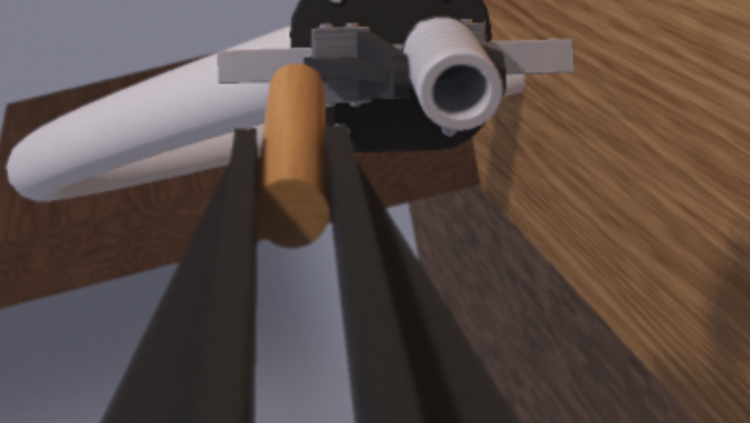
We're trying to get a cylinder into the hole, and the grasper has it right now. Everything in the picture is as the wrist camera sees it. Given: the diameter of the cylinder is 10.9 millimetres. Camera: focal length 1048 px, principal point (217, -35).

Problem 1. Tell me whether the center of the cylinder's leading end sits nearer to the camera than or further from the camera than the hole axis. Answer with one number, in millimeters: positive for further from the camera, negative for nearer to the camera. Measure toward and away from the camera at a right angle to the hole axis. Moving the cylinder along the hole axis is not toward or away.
-11
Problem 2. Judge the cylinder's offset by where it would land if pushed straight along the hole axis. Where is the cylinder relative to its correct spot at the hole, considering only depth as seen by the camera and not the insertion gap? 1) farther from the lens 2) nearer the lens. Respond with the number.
2
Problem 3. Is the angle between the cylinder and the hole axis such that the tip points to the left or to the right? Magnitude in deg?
Right, 2°
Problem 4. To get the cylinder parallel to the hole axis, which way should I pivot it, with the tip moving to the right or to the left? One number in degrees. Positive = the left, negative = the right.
2
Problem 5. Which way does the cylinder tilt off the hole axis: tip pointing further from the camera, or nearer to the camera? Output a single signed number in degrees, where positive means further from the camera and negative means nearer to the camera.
1
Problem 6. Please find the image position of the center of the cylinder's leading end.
(296, 90)
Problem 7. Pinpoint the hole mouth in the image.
(461, 91)
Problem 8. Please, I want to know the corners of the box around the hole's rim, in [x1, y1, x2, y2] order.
[433, 65, 489, 118]
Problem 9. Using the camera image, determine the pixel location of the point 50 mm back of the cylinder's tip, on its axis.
(291, 199)
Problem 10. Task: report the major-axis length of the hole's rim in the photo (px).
57 px
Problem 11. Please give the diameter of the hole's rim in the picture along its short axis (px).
52 px
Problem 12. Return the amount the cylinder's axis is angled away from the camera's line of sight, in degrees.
19°
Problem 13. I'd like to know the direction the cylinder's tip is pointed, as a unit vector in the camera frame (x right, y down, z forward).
[0.09, -0.21, 0.97]
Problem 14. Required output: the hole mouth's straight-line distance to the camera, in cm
21.5 cm
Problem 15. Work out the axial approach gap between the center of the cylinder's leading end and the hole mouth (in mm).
5 mm
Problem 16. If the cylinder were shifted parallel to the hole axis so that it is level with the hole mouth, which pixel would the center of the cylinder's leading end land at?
(295, 82)
